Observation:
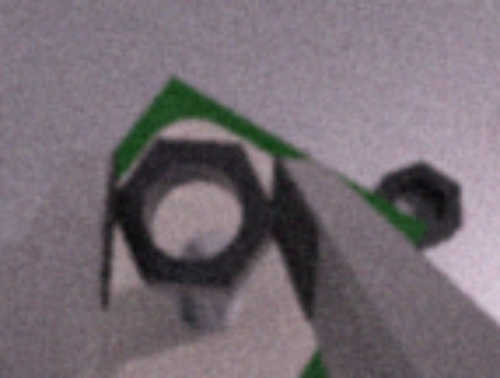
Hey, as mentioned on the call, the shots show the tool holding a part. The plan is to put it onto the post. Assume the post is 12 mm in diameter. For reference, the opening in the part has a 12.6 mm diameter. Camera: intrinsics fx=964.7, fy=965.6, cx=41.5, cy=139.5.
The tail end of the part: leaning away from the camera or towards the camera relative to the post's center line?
Towards
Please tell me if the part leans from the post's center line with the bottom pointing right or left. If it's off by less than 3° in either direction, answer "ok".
Right
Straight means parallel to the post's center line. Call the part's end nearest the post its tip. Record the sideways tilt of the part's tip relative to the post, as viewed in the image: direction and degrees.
Right, 6°
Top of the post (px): (215, 264)
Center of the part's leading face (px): (198, 226)
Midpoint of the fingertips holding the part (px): (193, 188)
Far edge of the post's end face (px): (223, 230)
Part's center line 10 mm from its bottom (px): (192, 211)
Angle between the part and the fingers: 31°
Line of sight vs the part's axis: 12°
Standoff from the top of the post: 16.0 mm
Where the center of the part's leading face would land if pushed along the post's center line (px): (190, 264)
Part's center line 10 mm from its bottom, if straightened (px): (204, 198)
